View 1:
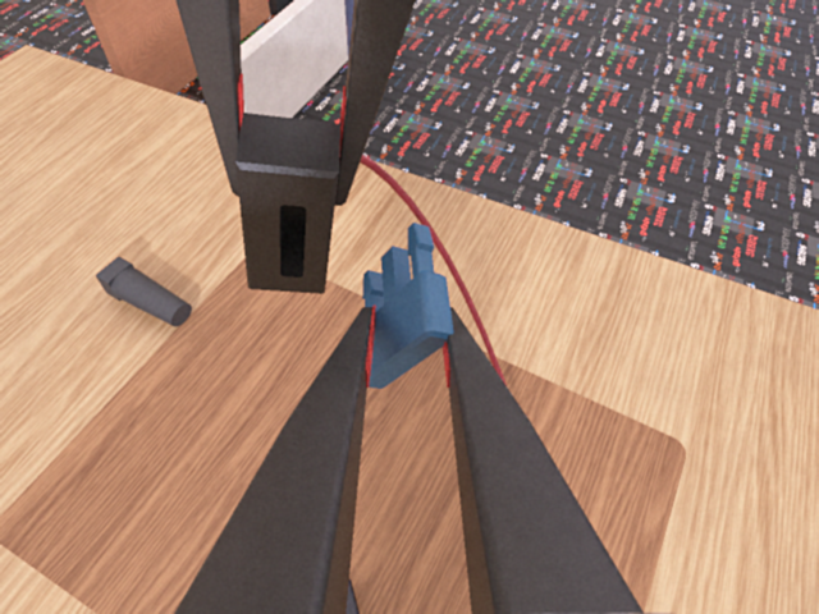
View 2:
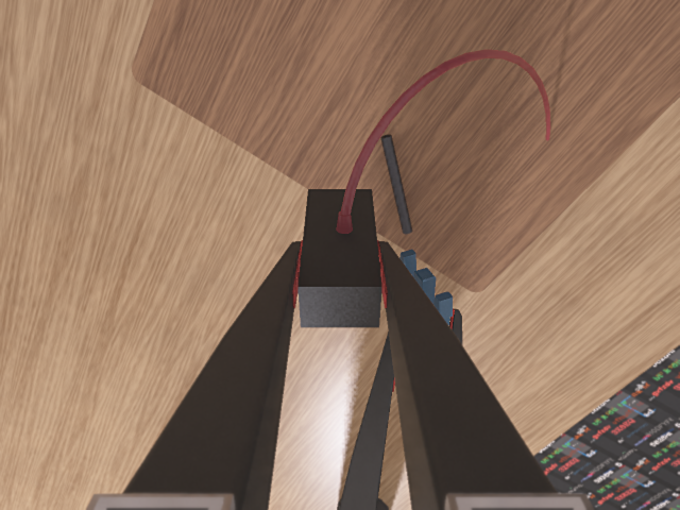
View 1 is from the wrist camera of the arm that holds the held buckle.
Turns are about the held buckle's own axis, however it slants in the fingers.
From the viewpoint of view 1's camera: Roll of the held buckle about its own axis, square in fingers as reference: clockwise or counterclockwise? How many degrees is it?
clockwise, 31 degrees

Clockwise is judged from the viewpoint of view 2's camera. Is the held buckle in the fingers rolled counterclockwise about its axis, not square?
yes
